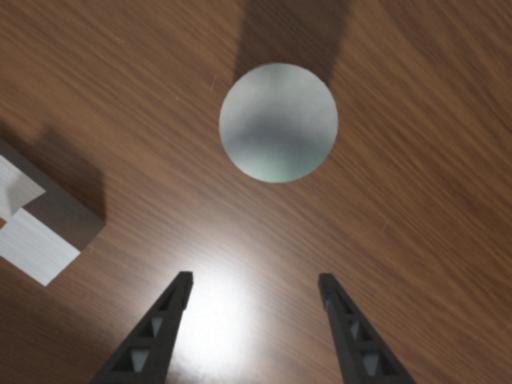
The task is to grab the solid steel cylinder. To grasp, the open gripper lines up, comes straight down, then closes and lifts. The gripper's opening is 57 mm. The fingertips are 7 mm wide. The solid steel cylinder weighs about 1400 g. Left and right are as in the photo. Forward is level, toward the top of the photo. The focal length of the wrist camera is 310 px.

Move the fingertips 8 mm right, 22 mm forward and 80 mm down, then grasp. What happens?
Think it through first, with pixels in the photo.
Open fingertips: [226, 172] and [311, 173]
Their height above the table: 30 mm
Way in: clear.
The fingers overlap it by 25 mm from their tips.
They meet a corner or a slope.
That's too steep for friction to hold.
Answer: It slips out as the fingers close.

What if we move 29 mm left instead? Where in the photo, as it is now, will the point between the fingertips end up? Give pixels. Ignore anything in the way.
[192, 277]

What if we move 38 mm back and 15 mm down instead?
[256, 316]

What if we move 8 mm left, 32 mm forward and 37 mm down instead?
[241, 182]

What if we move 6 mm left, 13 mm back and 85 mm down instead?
[248, 217]
